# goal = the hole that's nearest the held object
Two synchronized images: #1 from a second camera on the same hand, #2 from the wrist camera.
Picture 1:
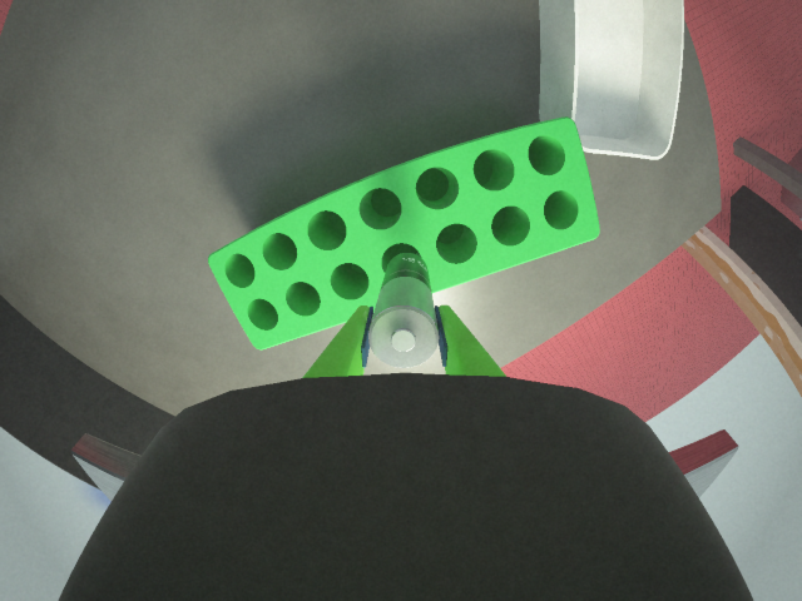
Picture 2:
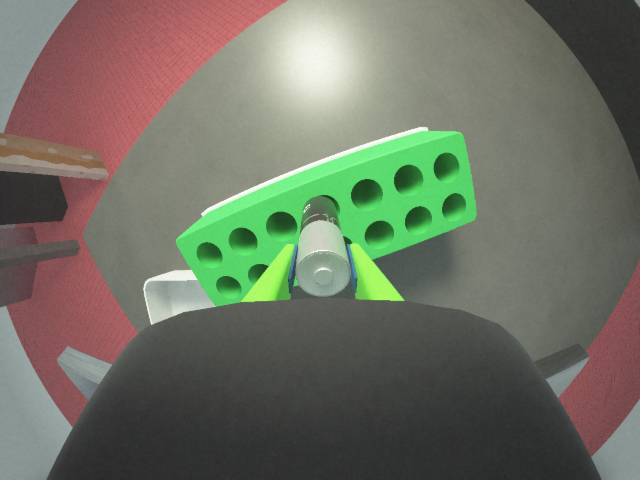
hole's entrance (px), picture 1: (401, 263)
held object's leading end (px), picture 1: (407, 272)
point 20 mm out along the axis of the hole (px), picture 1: (400, 275)
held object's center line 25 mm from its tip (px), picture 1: (406, 289)
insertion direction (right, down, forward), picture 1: [0.04, -0.40, 0.92]
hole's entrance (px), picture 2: (323, 210)
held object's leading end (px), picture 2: (319, 212)
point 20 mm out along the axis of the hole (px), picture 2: (325, 220)
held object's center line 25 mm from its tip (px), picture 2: (320, 227)
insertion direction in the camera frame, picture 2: [-0.03, -0.40, 0.92]
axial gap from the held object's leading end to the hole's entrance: 10 mm
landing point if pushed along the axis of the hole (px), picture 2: (319, 207)
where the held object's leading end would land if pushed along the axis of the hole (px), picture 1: (407, 267)
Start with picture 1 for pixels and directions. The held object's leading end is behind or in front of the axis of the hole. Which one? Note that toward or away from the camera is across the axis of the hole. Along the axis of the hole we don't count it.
behind
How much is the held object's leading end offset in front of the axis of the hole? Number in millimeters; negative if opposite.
-2
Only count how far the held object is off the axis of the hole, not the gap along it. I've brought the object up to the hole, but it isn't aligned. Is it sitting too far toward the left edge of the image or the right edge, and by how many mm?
The right edge, 3 mm
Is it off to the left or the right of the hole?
right
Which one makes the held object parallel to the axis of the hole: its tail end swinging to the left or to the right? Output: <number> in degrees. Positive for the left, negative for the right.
0
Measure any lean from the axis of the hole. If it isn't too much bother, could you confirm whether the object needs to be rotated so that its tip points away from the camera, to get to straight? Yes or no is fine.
No
